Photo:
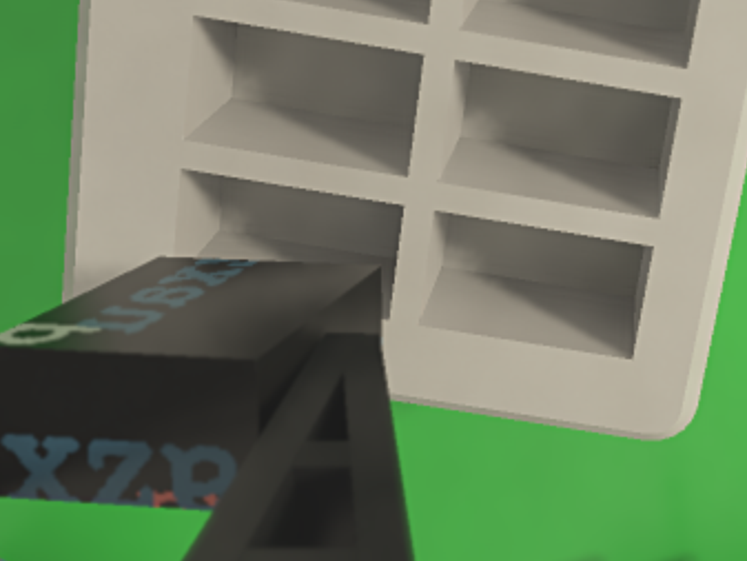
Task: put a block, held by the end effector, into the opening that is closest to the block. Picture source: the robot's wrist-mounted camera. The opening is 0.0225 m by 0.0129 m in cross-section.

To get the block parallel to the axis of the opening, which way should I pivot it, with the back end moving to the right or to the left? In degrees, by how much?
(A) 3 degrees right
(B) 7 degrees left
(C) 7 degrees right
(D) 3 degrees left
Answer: C

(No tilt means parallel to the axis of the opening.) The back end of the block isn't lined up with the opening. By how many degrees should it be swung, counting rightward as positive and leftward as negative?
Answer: +7°

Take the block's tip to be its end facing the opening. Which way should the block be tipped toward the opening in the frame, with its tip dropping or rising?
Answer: rising

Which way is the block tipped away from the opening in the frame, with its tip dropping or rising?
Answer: dropping

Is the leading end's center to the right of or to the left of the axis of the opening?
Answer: right

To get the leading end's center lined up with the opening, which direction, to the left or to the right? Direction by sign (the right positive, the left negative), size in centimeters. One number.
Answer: -0.2

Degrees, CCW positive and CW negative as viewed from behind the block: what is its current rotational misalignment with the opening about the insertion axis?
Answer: 10°

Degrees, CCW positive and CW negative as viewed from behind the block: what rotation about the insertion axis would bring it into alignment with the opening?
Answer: -10°

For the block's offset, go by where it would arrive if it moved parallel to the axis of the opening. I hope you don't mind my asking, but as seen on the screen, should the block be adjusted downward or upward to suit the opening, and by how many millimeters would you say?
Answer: Upward, 2 mm

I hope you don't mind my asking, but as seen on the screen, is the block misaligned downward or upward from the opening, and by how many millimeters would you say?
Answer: Downward, 2 mm

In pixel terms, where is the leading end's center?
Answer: (271, 321)

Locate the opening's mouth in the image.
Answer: (286, 245)

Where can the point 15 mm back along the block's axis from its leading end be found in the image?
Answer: (195, 375)

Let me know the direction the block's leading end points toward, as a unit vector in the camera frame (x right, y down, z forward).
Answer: [0.12, -0.13, 0.98]

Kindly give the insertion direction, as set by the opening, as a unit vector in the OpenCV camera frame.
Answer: [0.00, -0.28, 0.96]

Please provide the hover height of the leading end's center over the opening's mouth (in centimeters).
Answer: 1.4

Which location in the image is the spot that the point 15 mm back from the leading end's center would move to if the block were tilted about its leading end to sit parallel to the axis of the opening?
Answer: (219, 402)

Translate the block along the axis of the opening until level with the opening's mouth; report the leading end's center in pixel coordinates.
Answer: (310, 261)

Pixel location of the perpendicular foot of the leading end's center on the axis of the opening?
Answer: (244, 304)
